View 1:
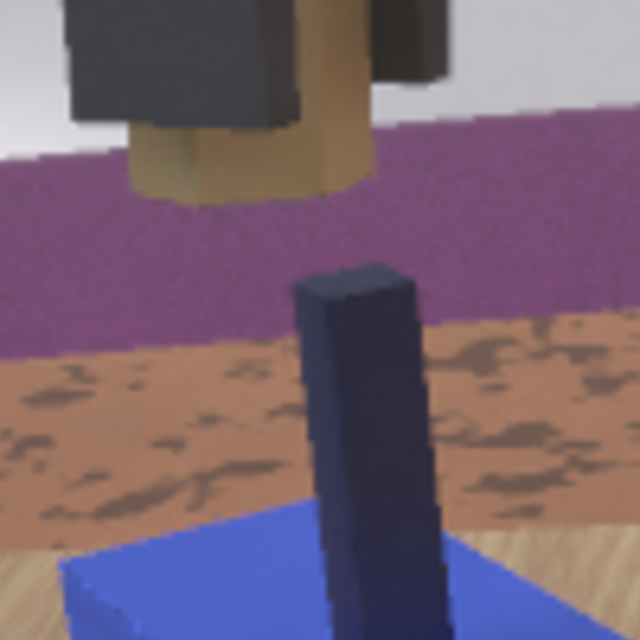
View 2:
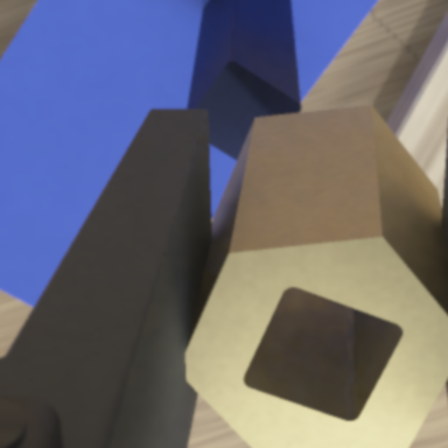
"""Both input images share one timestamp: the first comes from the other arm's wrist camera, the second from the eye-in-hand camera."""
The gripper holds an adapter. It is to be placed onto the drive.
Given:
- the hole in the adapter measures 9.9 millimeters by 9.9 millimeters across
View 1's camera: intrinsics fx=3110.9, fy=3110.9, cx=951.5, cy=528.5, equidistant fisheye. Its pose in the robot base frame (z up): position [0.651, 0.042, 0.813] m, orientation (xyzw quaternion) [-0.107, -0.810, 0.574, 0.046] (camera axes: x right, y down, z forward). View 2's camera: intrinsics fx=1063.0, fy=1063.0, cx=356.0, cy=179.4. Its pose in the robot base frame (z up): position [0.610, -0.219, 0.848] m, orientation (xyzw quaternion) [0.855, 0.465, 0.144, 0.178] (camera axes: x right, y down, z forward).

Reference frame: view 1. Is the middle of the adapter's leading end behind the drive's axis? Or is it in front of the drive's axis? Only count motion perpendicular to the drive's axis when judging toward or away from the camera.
in front
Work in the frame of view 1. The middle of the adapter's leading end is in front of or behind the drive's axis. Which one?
in front
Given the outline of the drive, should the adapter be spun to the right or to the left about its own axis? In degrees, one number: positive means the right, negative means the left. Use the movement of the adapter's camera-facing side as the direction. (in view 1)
-13.1
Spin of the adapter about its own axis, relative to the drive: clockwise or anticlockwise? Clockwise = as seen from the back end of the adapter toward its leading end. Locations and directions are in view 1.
anticlockwise
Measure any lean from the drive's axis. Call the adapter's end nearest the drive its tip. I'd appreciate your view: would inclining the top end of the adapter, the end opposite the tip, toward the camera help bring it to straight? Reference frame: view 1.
Yes
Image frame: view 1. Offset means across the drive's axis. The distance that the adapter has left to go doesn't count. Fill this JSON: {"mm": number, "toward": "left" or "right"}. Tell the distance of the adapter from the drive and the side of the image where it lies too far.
{"mm": 8.4, "toward": "left"}
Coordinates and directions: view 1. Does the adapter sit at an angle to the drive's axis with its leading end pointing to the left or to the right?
left
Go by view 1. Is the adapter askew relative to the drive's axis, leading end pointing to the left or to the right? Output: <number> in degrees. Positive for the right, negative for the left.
-3.2
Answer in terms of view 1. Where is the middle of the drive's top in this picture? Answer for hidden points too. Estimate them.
(353, 280)
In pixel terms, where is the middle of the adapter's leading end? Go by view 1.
(252, 185)
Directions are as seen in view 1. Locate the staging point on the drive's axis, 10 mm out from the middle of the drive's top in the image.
(342, 177)
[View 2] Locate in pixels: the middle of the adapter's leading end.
(325, 200)
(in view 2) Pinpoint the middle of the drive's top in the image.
(242, 116)
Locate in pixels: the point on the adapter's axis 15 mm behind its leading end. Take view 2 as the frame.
(324, 274)
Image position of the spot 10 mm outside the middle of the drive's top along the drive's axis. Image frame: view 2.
(241, 155)
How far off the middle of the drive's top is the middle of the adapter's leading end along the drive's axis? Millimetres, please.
11.2 mm
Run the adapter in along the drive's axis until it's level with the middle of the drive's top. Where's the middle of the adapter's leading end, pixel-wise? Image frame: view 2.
(320, 154)
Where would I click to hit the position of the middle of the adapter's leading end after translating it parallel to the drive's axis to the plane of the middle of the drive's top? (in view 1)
(265, 302)
